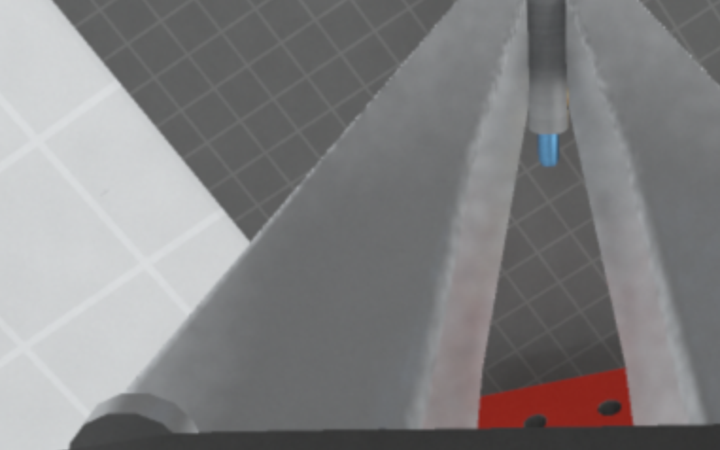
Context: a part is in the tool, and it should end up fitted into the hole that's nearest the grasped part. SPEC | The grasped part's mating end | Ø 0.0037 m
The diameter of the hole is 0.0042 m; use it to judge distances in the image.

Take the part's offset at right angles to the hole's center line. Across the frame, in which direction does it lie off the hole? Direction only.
left
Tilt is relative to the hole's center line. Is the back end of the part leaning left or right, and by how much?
Right, 10°
